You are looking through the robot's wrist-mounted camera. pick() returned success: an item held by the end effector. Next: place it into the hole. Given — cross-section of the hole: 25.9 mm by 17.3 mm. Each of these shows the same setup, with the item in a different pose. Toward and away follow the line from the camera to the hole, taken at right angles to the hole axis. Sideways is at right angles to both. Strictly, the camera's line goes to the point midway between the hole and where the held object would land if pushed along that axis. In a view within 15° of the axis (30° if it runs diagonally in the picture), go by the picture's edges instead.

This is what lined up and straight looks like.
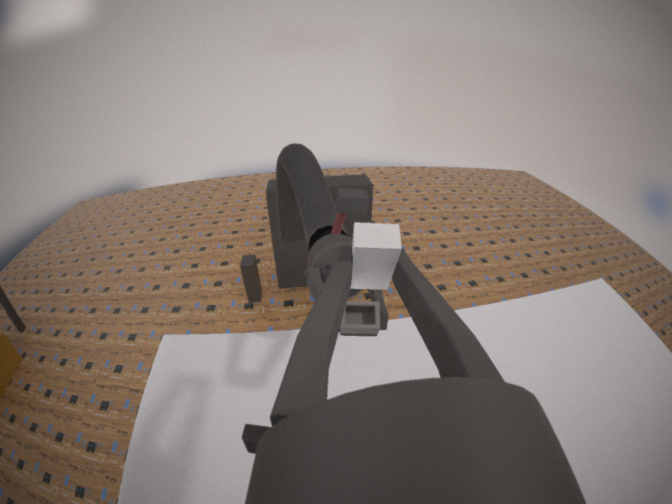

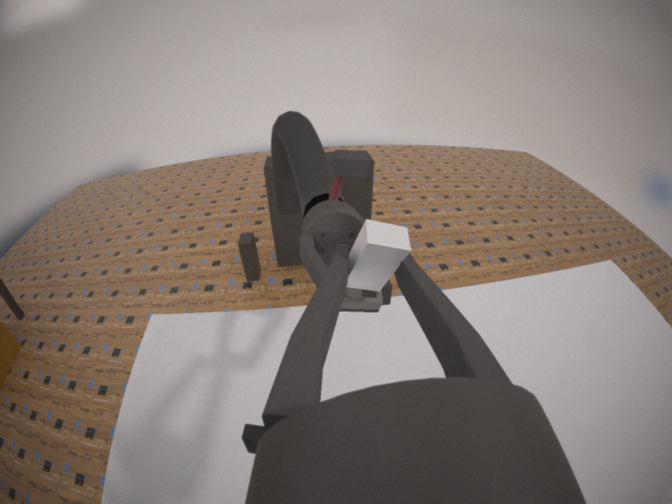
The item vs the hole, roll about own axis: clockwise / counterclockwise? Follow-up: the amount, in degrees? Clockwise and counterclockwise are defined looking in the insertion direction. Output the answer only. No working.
0°

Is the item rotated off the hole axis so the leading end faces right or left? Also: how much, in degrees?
12° left

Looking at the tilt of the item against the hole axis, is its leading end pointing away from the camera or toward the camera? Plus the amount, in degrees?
9° toward
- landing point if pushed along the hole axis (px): (359, 288)

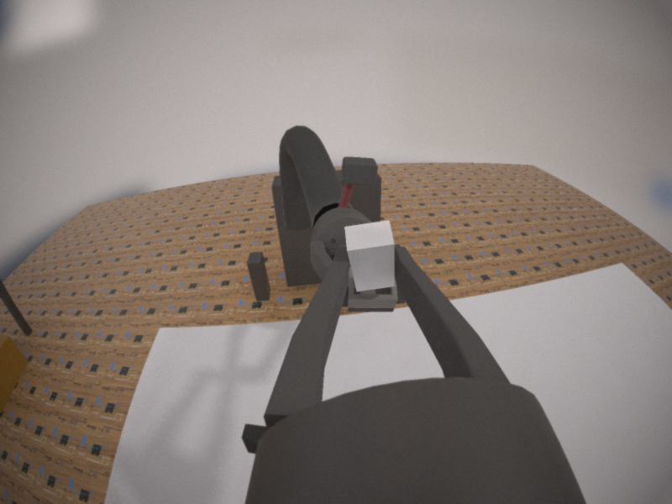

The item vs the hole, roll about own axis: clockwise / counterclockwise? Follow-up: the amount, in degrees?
6° counterclockwise

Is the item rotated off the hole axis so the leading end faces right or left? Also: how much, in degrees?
8° right
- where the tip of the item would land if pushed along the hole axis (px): (372, 285)

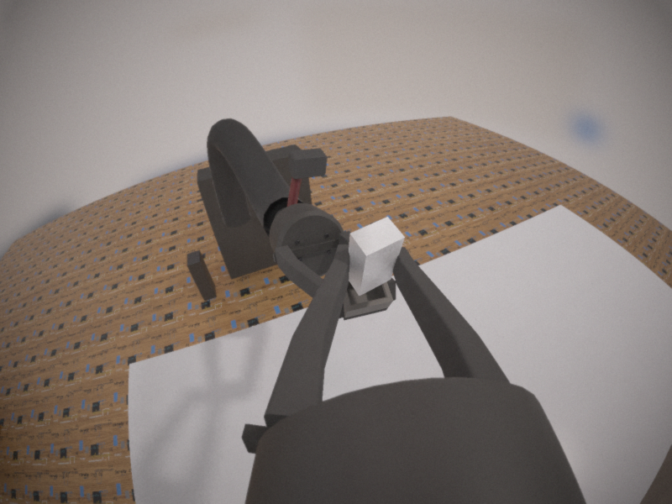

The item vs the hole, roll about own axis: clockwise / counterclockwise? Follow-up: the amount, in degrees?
15° counterclockwise

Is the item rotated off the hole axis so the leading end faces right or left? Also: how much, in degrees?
5° right

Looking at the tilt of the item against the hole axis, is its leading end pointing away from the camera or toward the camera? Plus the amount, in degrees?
3° toward
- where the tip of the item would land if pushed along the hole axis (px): (365, 285)

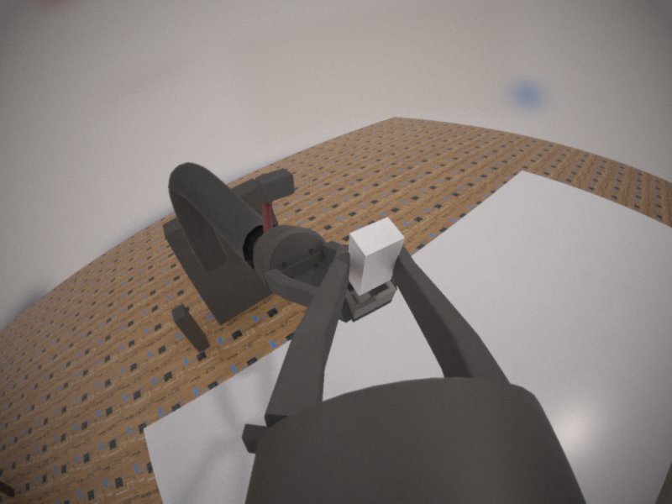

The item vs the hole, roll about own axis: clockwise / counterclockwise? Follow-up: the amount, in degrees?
0°

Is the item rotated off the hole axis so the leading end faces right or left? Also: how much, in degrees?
0°

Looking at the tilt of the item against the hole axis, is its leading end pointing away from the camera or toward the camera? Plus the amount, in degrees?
0°
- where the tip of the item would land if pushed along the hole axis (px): (366, 286)

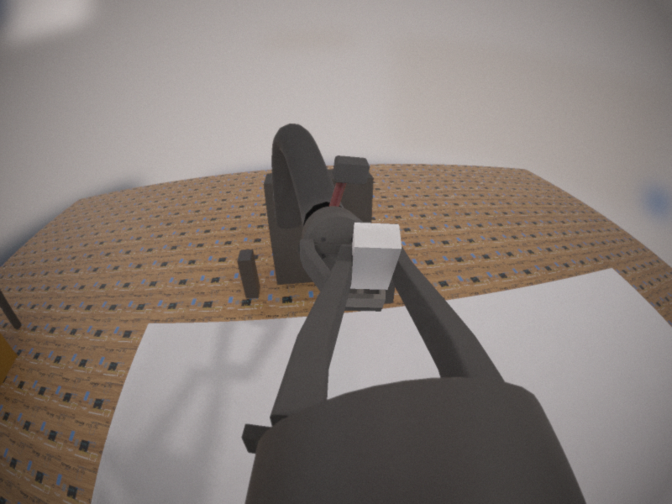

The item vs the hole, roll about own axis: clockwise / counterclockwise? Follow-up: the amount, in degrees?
0°

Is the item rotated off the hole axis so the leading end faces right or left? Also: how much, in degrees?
0°

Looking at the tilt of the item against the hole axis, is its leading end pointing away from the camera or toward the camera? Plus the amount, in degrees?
0°
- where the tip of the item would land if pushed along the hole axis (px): (366, 285)

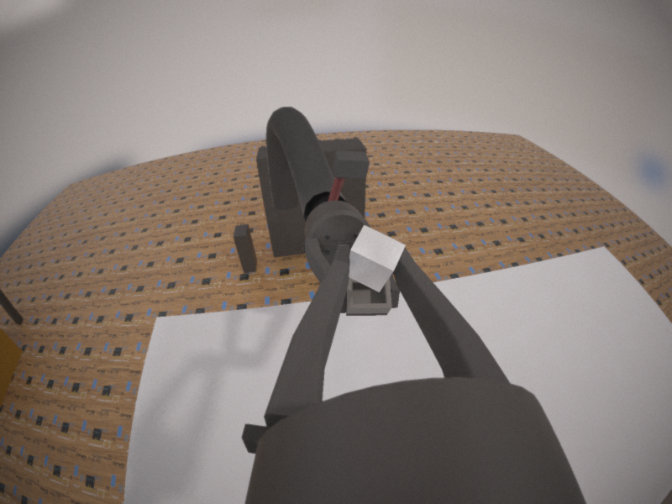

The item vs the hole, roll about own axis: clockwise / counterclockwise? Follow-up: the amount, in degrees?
28° clockwise

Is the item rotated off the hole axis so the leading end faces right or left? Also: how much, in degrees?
2° left

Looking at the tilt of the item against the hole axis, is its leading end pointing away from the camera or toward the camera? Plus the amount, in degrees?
6° away
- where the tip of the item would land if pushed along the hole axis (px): (363, 288)

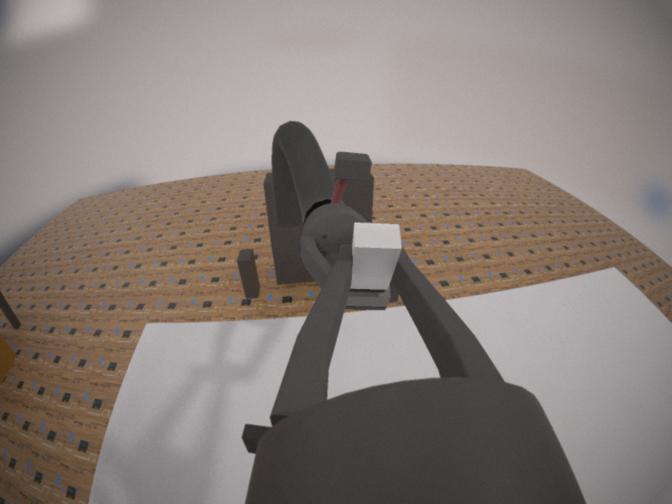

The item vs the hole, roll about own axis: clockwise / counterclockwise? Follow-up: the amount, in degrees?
0°

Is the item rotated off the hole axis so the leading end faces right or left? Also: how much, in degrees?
0°

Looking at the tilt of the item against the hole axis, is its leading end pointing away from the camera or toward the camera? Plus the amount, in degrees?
0°
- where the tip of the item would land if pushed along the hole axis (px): (368, 279)
